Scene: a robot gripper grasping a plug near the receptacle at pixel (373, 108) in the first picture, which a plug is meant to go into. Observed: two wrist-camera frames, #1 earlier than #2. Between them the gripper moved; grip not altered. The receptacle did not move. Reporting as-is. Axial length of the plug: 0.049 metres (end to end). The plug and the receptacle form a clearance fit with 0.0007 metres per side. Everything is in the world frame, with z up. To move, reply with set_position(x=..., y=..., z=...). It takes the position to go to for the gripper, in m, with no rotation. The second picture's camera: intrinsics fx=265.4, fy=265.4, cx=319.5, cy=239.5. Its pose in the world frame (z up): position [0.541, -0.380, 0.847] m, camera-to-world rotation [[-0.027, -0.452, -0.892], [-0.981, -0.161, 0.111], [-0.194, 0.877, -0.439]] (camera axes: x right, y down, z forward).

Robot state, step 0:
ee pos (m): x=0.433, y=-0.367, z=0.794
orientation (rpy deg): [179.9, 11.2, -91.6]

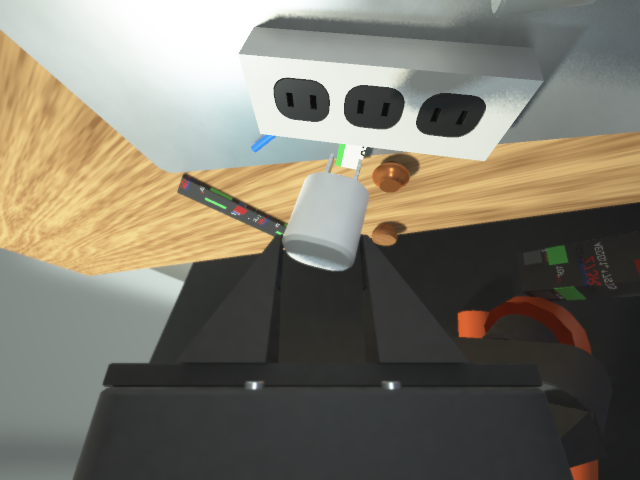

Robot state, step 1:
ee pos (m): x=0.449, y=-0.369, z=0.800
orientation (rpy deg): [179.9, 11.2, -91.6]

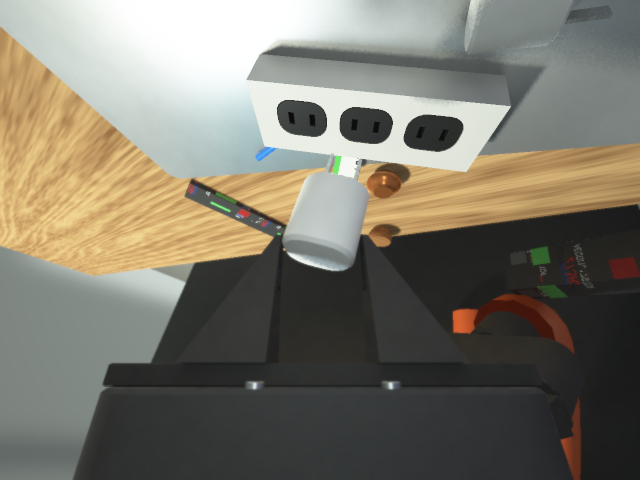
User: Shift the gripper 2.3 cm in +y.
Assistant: set_position(x=0.449, y=-0.346, z=0.800)
